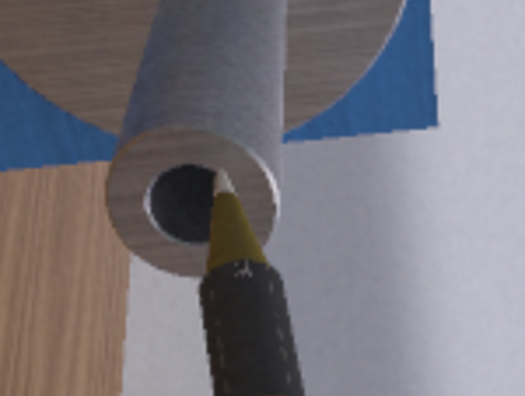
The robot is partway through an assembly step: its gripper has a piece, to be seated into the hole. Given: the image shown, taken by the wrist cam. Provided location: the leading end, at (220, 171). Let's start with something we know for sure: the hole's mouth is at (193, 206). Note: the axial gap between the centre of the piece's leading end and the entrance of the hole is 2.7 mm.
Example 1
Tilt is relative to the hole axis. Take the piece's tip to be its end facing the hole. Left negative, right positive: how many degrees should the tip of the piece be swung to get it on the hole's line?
13°
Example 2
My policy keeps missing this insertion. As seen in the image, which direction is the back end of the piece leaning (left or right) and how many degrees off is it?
Right, 13 degrees
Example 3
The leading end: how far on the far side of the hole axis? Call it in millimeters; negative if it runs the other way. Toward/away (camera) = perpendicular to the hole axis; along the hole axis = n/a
-5.9
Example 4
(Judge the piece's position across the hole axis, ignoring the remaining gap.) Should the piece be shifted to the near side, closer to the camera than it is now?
No
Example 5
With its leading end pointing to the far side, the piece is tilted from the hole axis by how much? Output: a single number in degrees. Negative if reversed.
-18
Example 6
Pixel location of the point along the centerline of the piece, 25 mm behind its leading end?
(256, 377)
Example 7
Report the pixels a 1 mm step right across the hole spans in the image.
9.8
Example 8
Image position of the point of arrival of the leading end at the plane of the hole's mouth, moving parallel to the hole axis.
(222, 159)
